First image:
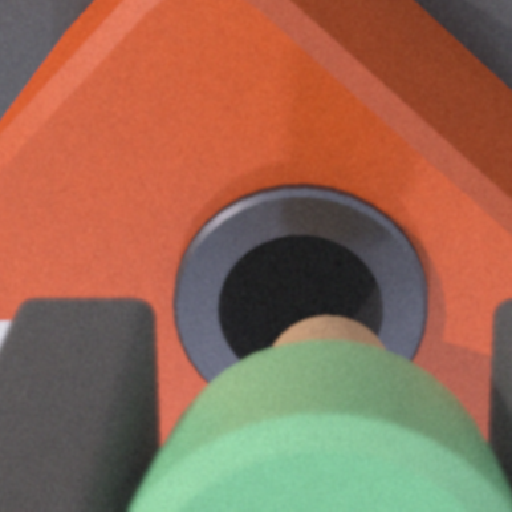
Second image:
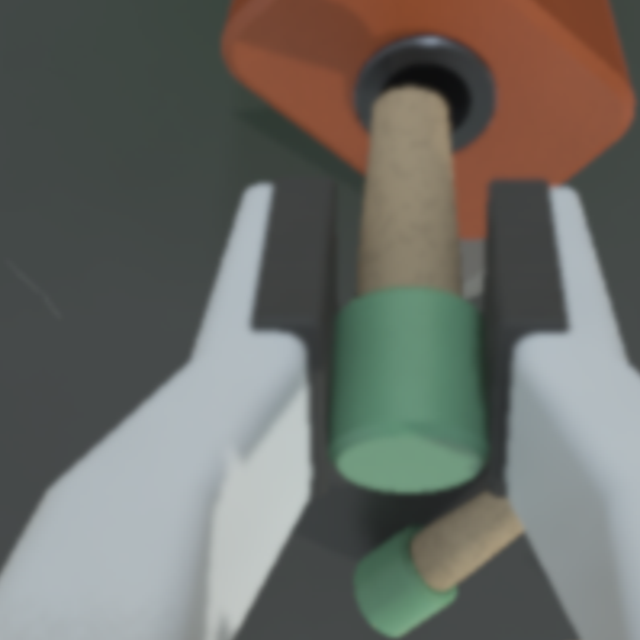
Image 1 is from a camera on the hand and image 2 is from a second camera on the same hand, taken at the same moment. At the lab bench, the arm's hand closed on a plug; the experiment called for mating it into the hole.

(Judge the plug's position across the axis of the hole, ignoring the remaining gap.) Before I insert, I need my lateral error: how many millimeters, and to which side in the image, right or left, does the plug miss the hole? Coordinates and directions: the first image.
2.0 mm, right
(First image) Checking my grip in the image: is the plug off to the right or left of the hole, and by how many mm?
Right, 2.0 mm
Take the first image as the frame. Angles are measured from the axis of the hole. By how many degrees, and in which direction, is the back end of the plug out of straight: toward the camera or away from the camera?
19°, toward the camera
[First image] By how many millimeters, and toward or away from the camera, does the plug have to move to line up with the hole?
2.4 mm toward the camera.
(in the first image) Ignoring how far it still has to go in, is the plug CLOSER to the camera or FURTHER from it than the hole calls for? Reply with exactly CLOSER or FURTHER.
FURTHER
